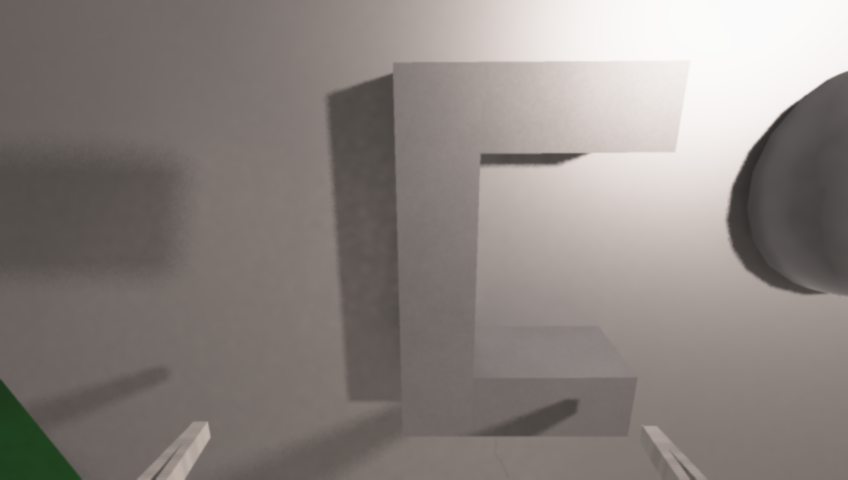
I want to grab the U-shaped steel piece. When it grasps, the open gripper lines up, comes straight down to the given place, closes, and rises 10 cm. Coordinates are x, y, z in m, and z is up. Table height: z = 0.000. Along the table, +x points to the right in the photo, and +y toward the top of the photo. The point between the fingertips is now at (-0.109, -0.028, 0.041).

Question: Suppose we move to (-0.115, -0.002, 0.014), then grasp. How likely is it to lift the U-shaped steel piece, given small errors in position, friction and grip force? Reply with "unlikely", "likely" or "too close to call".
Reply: likely
